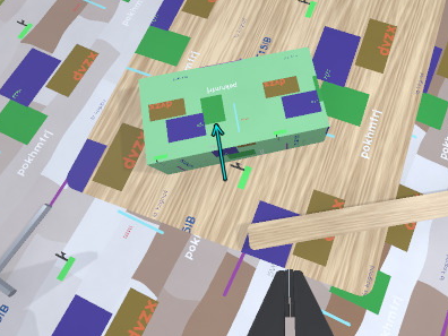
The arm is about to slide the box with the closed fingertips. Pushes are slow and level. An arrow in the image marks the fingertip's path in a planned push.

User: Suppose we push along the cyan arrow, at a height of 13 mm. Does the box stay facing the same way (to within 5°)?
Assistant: No
